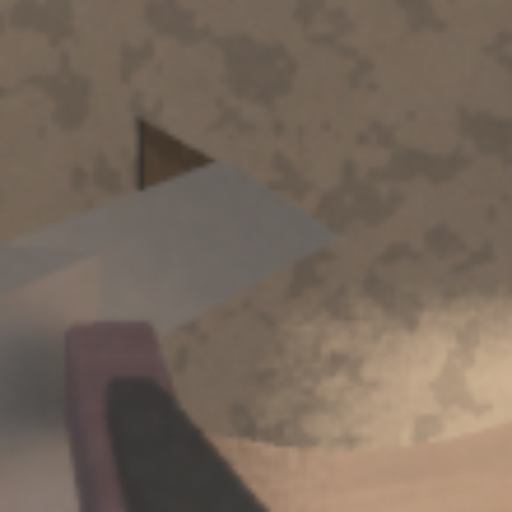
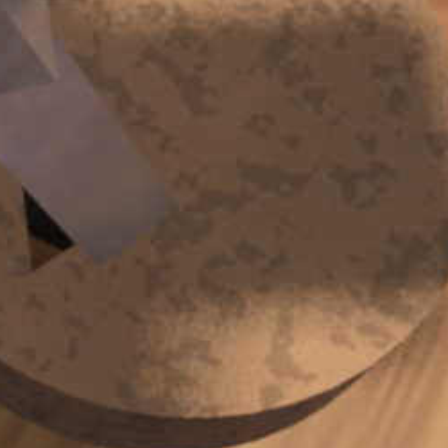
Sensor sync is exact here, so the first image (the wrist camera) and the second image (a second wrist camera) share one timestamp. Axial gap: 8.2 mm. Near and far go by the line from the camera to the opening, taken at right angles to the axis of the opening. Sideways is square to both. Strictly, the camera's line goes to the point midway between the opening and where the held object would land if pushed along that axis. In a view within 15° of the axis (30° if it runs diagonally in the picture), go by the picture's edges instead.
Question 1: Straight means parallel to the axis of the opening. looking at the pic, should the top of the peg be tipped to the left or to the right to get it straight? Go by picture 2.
right
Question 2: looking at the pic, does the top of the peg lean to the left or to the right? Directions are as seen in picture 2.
left
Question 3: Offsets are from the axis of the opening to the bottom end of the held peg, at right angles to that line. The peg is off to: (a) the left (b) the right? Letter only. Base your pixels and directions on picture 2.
b
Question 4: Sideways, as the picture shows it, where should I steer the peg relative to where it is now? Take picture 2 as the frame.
Further left
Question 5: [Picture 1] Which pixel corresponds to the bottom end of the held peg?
(261, 231)
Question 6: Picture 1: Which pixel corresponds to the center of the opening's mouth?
(179, 187)
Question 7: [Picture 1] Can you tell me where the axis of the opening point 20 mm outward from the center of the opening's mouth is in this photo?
(178, 237)
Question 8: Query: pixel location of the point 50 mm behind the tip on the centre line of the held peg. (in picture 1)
(20, 350)
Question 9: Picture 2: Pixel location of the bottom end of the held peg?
(119, 215)
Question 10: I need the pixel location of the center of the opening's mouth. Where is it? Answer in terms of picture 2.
(55, 222)
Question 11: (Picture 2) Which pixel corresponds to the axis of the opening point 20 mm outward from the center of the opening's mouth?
(66, 169)
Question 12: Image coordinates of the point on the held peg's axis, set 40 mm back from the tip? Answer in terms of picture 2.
(17, 88)
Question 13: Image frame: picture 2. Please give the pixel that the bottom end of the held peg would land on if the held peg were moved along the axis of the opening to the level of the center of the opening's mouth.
(113, 236)
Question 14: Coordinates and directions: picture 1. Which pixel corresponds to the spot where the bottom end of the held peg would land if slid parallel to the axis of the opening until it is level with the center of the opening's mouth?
(258, 210)
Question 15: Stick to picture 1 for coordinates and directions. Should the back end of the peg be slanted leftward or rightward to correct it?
It should be slanted rightward.
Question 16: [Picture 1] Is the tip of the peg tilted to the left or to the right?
The tip is tilted to the right.
